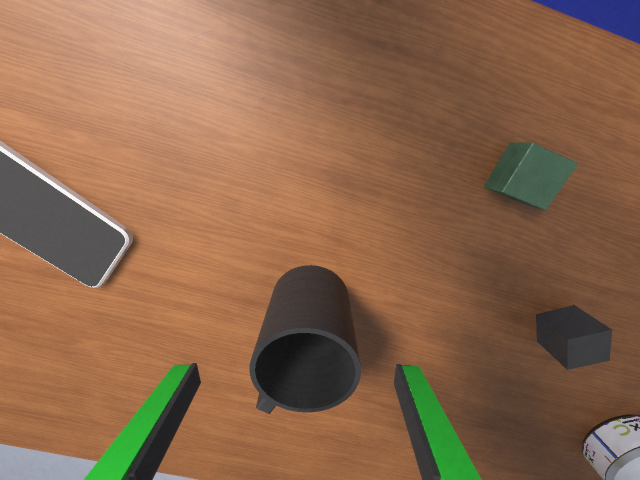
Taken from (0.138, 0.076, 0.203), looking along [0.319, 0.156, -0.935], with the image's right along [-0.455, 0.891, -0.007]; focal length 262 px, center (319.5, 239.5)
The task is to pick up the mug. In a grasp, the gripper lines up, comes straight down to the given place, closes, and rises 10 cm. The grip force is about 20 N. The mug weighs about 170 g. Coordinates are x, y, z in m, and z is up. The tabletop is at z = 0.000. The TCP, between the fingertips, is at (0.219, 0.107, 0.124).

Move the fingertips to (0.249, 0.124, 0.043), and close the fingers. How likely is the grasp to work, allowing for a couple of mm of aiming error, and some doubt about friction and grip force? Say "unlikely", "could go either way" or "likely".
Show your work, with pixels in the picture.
Open fingertips: (257, 316) and (363, 317)
Their height above the table: 0.043 m
Way in: clear.
The fingers overlap it by 0.037 m from their tips.
Width at the pads: 0.065 m
Once gripped, the pads press on it about 5° from head-on.
Weight: about 170 g
Center of mass: (304, 330), 0.020 m horizontally from the middle of where it's gripped
The pads can hold that.
Answer: likely

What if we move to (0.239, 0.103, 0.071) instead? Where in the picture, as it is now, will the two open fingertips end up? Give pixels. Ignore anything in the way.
(222, 320) and (349, 320)

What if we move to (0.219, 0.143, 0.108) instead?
(286, 371) and (450, 372)

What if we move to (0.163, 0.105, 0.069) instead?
(274, 213) and (422, 213)
